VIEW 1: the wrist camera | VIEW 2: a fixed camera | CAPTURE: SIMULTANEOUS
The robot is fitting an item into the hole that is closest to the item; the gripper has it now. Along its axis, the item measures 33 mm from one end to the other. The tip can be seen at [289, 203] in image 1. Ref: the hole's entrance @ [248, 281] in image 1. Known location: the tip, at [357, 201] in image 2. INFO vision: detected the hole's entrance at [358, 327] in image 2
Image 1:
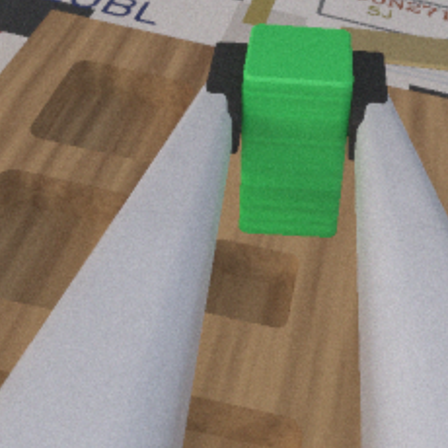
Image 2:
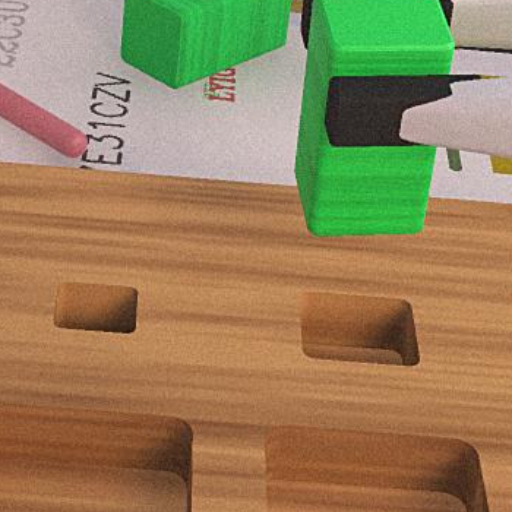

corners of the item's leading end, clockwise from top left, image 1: [249, 172], [333, 176], [333, 237], [241, 233]
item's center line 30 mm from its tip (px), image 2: [381, 29]
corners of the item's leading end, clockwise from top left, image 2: [296, 169], [399, 167], [420, 234], [312, 236]
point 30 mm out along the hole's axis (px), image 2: [387, 158]
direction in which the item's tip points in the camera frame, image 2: [-0.04, 0.76, 0.65]
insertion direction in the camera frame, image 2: [-0.08, 0.83, 0.56]
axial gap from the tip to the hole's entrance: 20 mm
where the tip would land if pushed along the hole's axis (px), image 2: [339, 309]
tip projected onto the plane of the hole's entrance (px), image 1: [273, 275]
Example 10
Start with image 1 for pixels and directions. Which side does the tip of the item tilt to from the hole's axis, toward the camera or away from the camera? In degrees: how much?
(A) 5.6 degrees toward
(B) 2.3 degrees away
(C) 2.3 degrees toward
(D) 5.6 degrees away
C
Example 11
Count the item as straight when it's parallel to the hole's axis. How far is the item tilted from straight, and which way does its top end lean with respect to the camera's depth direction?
2.3 degrees, top end away from the camera
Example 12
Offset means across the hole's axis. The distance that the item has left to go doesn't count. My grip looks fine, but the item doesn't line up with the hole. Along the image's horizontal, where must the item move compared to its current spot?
To the left of it.
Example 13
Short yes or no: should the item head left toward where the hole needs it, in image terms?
Yes
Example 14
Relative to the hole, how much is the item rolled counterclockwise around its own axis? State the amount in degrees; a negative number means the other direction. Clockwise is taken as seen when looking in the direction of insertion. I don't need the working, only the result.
6.6
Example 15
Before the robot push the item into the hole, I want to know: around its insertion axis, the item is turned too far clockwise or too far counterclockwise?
Too far counterclockwise
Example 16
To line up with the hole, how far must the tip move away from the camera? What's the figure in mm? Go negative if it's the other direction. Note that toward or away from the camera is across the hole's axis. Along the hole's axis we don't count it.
-3
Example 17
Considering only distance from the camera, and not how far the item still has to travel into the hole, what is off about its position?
It is too far from the camera
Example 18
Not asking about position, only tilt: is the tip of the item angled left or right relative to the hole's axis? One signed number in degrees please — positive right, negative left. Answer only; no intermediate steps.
6.4
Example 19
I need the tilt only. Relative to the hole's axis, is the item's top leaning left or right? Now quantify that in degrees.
left, 6.4 degrees
